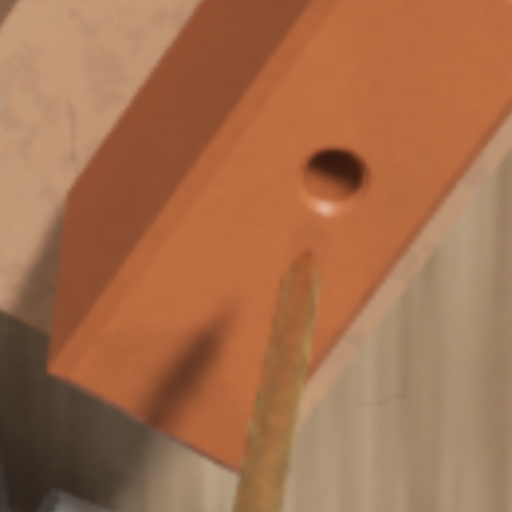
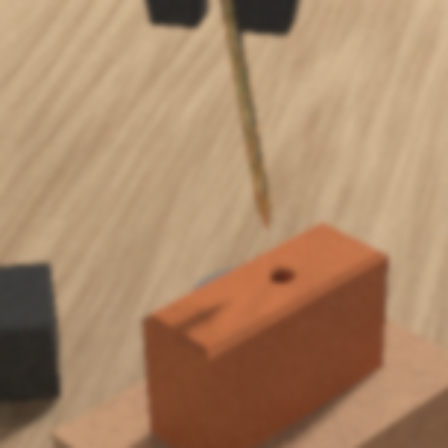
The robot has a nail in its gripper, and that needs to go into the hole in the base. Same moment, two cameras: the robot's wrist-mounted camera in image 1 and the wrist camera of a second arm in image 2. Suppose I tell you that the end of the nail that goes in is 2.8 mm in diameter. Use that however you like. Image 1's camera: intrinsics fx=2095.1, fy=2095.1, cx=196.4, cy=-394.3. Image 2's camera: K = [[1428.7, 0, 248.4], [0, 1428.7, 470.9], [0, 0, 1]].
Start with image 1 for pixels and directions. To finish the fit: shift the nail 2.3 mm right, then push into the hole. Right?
Not yet. Swing the nail's tail end 9° right, pivoting on its tip. Then make that move, and guide it straight in.
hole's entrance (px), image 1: (333, 180)
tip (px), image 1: (307, 250)
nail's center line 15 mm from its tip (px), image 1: (282, 380)
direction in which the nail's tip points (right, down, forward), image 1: [0.15, -0.25, 0.96]
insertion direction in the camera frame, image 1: [0.00, -0.27, 0.96]
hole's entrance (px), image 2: (281, 275)
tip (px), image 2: (268, 229)
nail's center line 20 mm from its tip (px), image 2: (249, 124)
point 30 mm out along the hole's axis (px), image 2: (280, 123)
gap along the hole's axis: 9.3 mm
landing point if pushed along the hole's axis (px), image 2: (268, 273)
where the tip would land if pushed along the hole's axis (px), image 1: (301, 179)

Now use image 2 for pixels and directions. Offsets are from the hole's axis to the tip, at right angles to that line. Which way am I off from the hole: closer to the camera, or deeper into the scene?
Deeper into the scene.

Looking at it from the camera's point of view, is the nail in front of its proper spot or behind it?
behind

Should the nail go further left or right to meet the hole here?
right

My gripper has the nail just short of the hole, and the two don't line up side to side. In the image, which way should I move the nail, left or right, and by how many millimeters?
Right, 2.3 mm
